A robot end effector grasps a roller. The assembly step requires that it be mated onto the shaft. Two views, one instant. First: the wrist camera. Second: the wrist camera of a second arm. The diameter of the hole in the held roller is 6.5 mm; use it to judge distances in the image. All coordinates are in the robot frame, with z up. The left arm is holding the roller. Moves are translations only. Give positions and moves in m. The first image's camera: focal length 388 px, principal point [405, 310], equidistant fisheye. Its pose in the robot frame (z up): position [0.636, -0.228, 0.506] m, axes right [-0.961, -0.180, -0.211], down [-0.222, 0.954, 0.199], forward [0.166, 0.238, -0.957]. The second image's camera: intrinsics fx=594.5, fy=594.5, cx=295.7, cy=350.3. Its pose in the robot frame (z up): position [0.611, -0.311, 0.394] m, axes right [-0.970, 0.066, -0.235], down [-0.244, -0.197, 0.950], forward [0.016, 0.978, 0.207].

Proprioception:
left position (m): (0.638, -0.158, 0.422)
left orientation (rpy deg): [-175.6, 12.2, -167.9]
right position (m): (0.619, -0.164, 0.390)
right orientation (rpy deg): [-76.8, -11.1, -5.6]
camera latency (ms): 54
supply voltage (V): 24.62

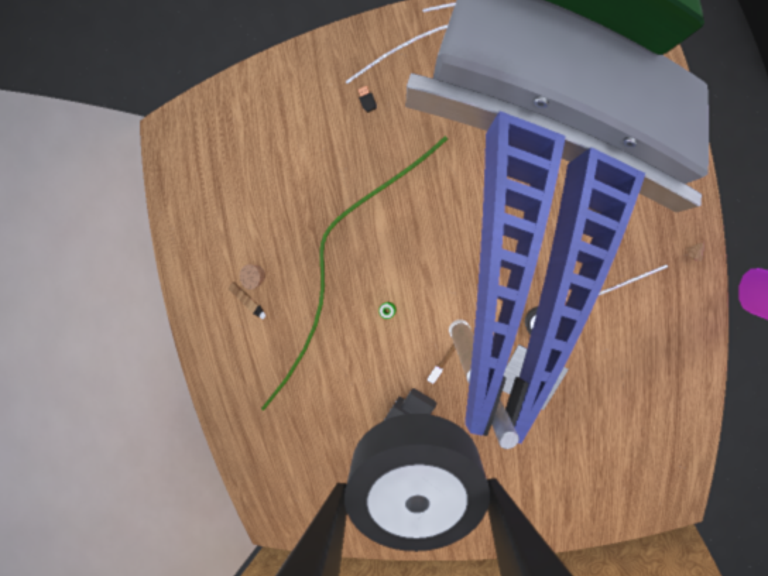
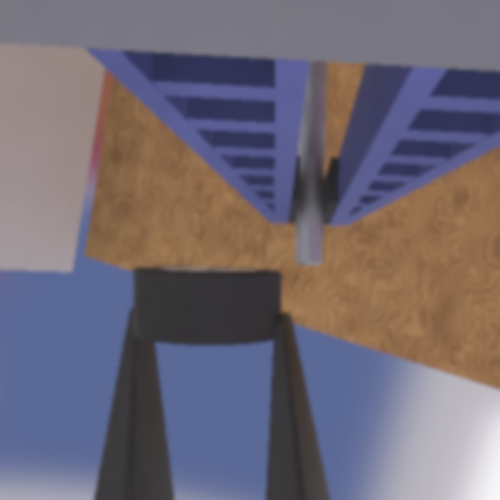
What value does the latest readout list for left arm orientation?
[-175.6, 12.2, -167.9]
